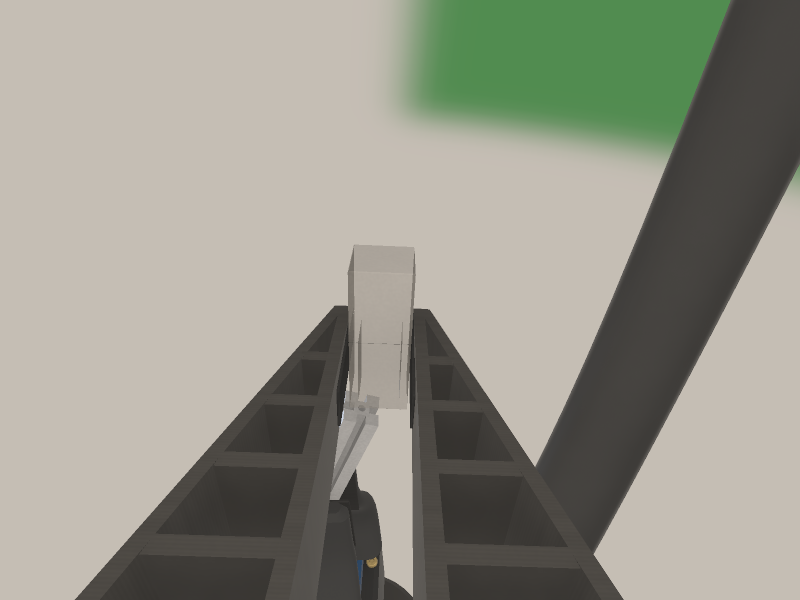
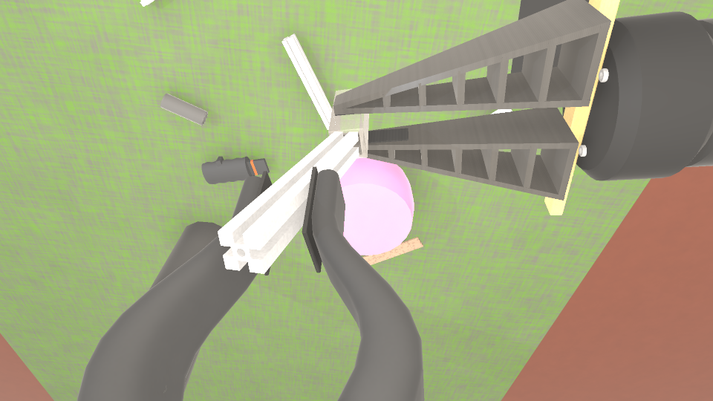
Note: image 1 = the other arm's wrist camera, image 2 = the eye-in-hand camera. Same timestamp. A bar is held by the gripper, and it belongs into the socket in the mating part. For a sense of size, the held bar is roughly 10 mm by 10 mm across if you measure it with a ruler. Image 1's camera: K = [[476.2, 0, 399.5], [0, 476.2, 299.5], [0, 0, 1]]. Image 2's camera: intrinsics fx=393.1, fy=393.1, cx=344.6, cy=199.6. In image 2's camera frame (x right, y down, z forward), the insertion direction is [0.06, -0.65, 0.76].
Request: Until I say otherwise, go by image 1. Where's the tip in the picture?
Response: (361, 408)
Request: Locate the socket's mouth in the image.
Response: (379, 390)
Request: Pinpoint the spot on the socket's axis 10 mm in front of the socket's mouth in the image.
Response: (378, 417)
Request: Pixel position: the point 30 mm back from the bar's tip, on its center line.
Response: (336, 461)
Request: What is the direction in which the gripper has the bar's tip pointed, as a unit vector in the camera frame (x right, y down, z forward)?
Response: [0.32, -0.71, -0.62]
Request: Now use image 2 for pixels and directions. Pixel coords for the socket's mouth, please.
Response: (348, 145)
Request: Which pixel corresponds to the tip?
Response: (346, 143)
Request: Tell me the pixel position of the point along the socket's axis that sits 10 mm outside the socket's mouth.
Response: (346, 158)
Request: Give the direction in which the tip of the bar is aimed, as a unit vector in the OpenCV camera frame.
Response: [0.28, -0.41, 0.87]
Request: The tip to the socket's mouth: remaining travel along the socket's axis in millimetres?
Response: 6.3 mm
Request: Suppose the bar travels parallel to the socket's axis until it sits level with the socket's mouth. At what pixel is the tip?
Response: (347, 135)
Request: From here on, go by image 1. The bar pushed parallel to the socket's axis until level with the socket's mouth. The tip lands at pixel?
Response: (361, 391)
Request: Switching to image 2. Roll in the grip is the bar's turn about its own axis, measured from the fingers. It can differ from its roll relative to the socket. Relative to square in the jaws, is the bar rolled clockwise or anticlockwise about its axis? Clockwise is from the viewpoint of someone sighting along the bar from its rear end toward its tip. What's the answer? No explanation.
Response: clockwise
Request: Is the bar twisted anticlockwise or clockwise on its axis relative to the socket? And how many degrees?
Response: clockwise, 3°
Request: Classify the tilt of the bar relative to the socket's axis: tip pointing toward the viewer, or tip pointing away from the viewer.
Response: away
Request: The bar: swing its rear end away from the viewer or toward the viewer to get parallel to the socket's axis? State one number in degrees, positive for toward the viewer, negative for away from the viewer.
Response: -14
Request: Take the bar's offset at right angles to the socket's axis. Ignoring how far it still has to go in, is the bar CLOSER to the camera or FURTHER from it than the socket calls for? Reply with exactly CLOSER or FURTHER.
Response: CLOSER
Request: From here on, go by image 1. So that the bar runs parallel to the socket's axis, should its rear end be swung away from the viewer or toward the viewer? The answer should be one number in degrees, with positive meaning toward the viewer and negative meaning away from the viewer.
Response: 12
